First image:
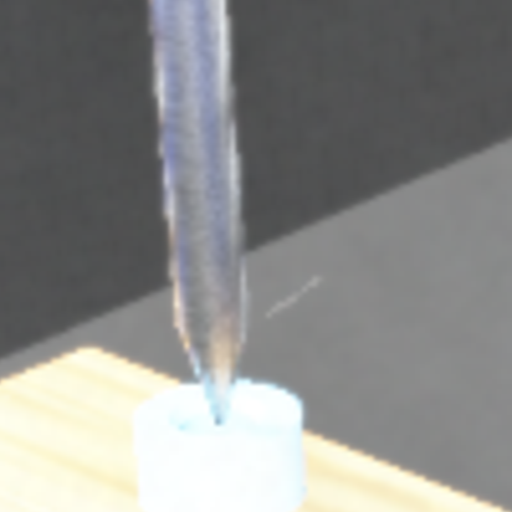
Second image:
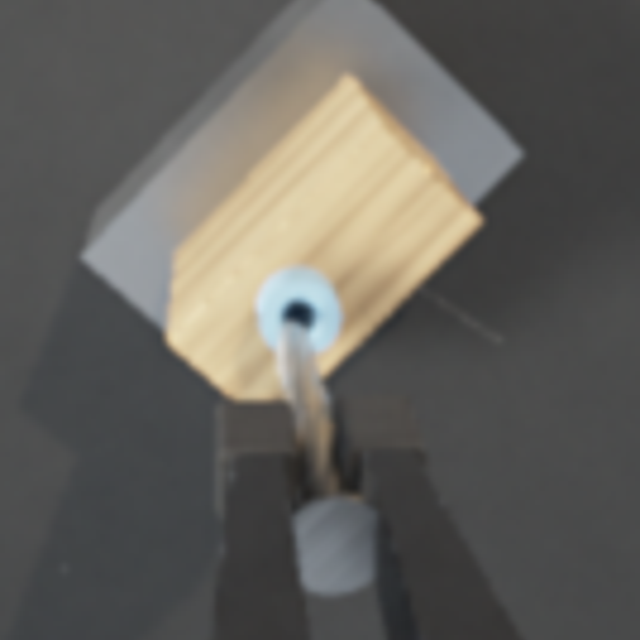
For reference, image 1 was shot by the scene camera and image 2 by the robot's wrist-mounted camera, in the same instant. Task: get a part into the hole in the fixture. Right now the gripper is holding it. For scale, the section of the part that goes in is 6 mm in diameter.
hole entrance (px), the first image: [217, 415]
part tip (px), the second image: [289, 322]
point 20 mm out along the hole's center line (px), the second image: [309, 365]
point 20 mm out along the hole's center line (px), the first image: [199, 189]
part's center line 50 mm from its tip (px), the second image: [317, 456]
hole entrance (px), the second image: [300, 319]
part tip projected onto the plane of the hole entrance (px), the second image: [289, 322]
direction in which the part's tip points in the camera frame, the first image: [0.04, 0.87, 0.50]
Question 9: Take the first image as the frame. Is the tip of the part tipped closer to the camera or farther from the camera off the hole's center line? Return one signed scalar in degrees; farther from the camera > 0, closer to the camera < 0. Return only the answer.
-0.6
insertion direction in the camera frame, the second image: [-0.03, -0.31, 0.95]
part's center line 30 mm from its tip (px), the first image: [193, 75]
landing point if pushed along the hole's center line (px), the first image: [221, 424]
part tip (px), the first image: [220, 422]
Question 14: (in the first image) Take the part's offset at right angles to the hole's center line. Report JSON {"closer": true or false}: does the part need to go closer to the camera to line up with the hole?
{"closer": false}
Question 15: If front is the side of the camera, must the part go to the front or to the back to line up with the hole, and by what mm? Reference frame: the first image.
To the back, 1.9 mm.
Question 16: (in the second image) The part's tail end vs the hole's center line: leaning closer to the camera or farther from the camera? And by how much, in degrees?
0.0°
